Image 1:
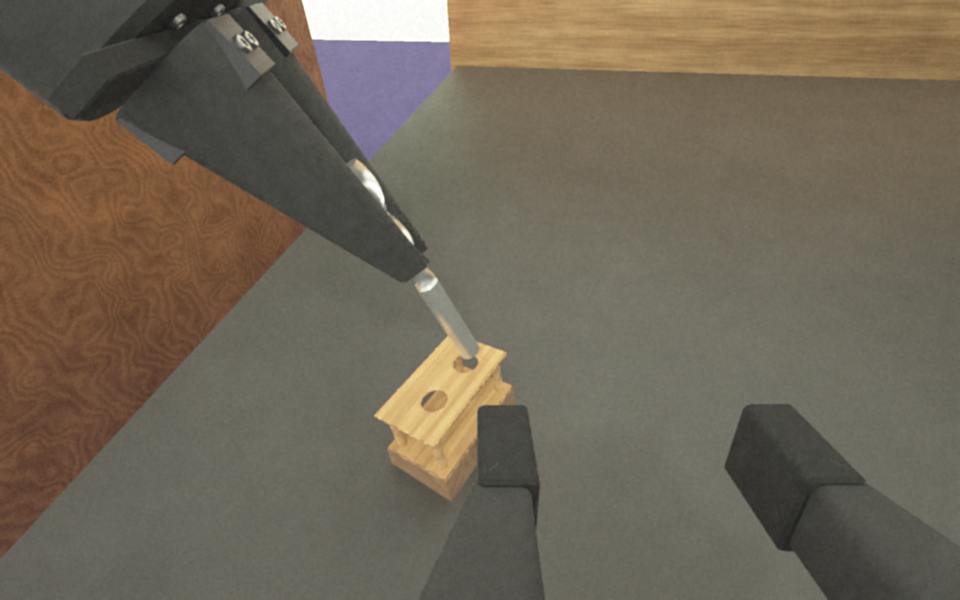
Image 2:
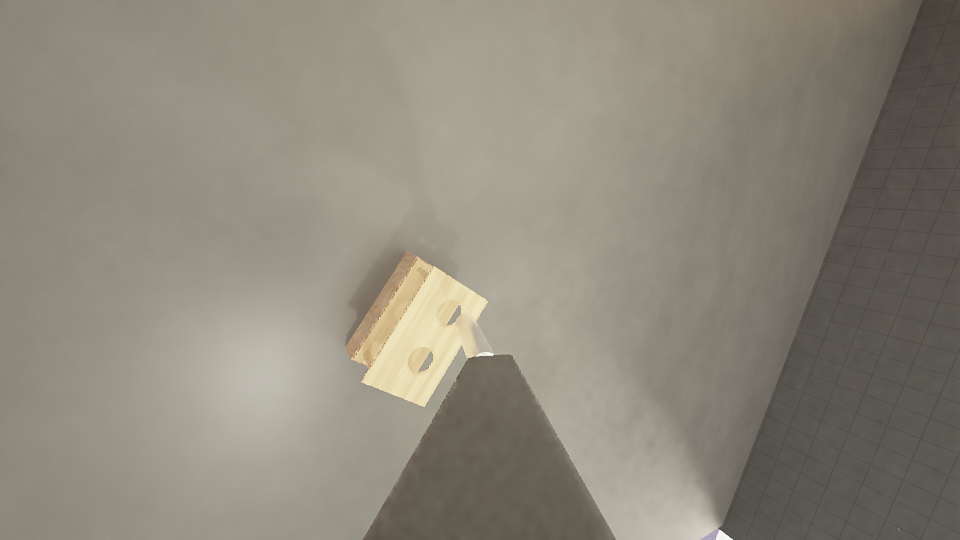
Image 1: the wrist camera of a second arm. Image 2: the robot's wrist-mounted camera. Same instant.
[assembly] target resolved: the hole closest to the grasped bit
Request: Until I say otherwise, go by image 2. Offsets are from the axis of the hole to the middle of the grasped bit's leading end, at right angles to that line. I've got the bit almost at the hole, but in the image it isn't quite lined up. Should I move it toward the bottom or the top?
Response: top
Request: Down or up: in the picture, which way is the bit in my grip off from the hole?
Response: down
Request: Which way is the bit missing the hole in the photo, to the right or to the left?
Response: It's missing it to the right.
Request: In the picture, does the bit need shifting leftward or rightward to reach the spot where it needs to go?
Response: It needs shifting leftward.
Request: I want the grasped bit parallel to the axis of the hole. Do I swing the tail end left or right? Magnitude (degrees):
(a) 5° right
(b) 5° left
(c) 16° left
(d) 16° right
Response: d
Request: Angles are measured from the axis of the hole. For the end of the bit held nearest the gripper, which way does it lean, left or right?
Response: left
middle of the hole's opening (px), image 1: (465, 362)
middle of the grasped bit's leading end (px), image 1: (470, 352)
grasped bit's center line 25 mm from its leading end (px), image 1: (450, 319)
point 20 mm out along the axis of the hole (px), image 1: (459, 335)
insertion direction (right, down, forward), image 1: [0.13, 0.77, 0.62]
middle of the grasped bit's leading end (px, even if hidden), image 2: (465, 322)
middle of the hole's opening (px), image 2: (450, 313)
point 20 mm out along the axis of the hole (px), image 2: (465, 324)
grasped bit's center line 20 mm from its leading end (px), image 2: (471, 337)
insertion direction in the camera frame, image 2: [-0.45, -0.18, 0.87]
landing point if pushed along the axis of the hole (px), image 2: (457, 317)
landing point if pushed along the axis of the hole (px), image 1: (473, 365)
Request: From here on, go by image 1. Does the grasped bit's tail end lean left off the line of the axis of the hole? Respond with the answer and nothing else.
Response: yes
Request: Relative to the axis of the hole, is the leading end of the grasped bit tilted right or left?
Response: right
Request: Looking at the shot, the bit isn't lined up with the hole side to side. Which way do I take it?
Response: Left
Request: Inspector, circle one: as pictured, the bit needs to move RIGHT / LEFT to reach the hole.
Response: Left
